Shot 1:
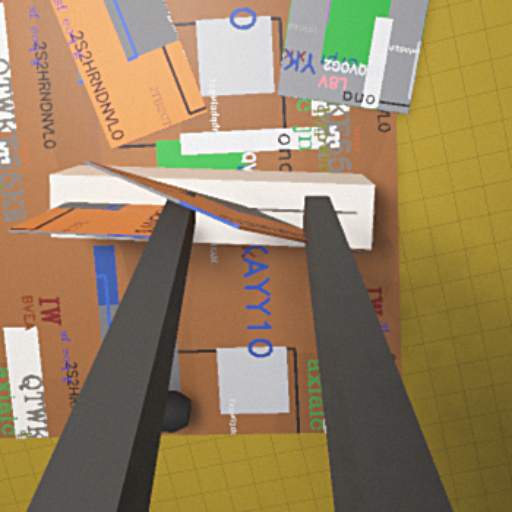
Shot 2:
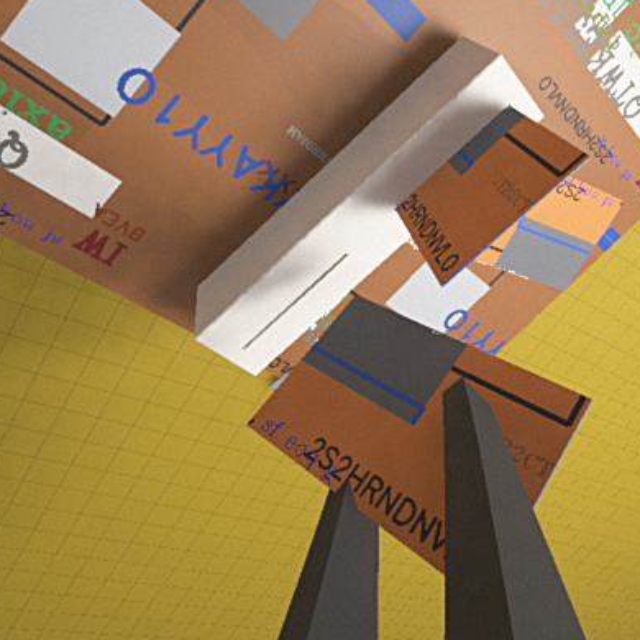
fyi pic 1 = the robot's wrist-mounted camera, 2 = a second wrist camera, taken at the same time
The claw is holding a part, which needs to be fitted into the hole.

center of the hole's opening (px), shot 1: [296, 210]
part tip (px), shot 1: [298, 228]
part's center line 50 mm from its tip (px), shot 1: [230, 210]
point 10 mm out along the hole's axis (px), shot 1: [297, 215]
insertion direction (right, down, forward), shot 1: [0.05, -0.11, 0.99]
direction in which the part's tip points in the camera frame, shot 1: [0.50, 0.22, 0.84]
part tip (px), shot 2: [304, 355]
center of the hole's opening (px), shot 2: [294, 302]
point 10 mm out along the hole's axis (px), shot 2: [297, 318]
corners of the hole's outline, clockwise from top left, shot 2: [242, 347], [344, 254], [347, 256], [245, 348]
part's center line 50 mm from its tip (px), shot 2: [423, 424]
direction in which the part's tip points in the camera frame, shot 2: [-0.76, -0.26, 0.60]
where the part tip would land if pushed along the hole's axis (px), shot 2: [294, 302]
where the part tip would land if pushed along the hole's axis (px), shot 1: [295, 211]
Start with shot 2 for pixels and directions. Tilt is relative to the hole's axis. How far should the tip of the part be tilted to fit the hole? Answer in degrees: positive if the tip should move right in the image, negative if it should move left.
+33.7°
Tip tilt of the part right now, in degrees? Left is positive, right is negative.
+33.7°
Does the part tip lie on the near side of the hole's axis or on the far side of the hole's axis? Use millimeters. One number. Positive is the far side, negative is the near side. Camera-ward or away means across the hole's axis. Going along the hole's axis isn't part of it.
0
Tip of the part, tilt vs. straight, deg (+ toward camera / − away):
-2.7°
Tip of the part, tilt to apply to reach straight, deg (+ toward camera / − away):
2.7°
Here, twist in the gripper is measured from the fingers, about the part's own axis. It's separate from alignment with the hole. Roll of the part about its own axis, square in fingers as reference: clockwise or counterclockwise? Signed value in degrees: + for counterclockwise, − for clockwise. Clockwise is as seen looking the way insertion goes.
-21.5
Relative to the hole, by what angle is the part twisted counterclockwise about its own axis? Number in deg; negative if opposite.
-15.5
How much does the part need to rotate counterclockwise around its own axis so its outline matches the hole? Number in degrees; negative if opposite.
15.5
